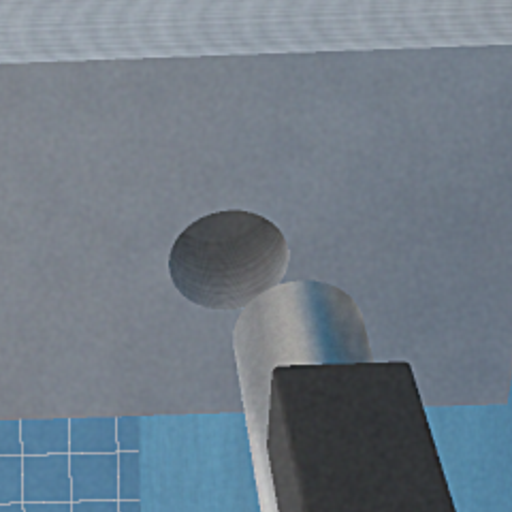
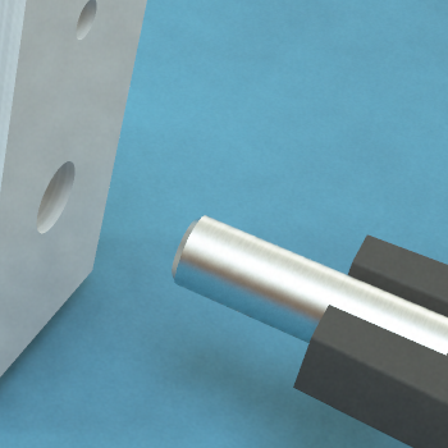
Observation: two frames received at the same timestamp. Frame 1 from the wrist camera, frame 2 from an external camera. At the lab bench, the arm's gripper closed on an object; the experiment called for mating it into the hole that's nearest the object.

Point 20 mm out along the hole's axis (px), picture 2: (160, 242)
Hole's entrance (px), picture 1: (228, 261)
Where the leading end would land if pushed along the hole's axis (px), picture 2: (71, 197)
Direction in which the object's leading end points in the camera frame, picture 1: [0.00, -0.65, 0.76]
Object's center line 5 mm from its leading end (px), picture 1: (303, 357)
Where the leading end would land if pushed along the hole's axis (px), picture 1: (271, 205)
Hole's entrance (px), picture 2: (56, 197)
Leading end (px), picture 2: (185, 247)
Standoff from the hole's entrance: 22 mm
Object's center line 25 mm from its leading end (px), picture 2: (320, 305)
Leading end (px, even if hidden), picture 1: (296, 327)
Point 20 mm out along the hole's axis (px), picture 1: (247, 370)
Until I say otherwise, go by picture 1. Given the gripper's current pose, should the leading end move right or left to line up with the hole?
Left
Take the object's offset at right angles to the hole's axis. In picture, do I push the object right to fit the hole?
No
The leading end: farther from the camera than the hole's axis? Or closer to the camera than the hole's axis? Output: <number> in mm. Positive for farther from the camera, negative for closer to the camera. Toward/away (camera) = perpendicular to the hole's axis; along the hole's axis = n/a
-6
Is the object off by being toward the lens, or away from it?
Toward the lens, 6 mm.
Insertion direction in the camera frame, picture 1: [0.00, -0.65, 0.76]
